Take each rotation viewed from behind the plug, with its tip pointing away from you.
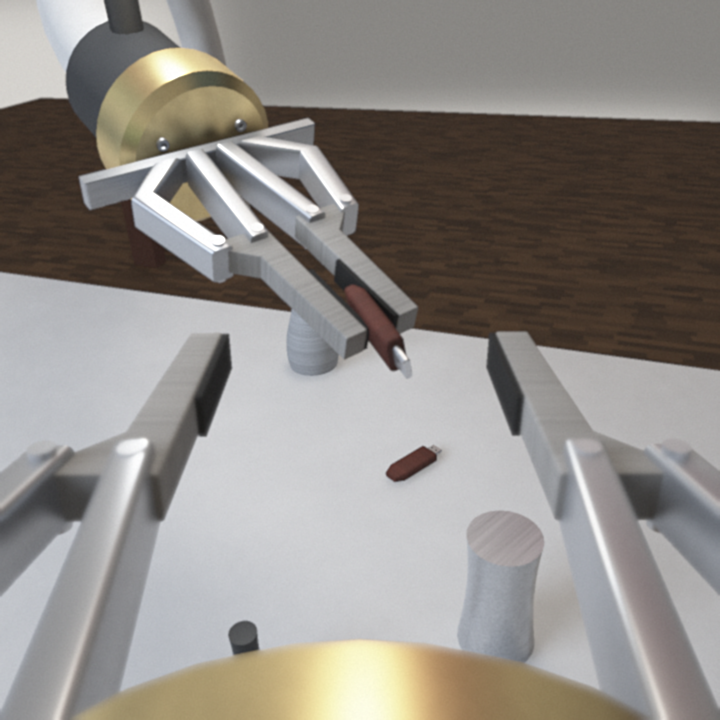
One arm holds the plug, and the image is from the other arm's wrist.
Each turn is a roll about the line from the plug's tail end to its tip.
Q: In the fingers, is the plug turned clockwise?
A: Yes
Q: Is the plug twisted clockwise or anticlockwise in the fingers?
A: Clockwise
